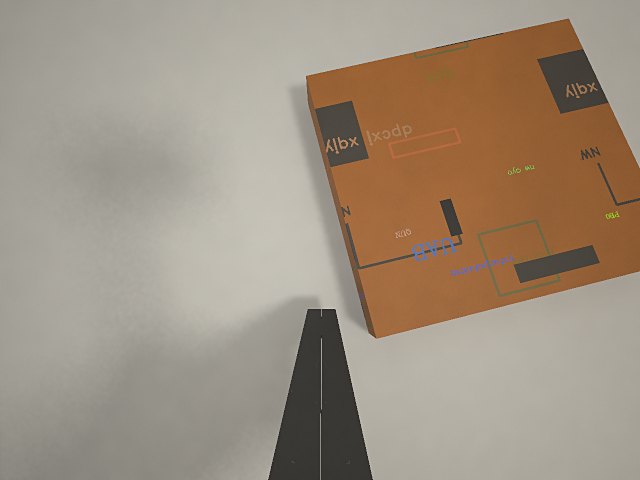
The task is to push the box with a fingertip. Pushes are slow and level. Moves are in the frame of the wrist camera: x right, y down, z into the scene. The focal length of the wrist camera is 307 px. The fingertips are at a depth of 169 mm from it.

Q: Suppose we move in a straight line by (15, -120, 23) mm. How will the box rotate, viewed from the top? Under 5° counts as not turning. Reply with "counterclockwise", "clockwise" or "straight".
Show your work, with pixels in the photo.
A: The push goes from (321, 315) to (344, 115).
In the photo, it goes mostly up.
The center of mass is at (471, 171).
The push's line passes left of the center of mass.
Pushing up, left of the center of mass, turns it clockwise.
Answer: clockwise

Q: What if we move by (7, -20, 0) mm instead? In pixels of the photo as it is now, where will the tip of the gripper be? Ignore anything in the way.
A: (334, 279)

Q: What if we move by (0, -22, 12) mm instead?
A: (321, 273)
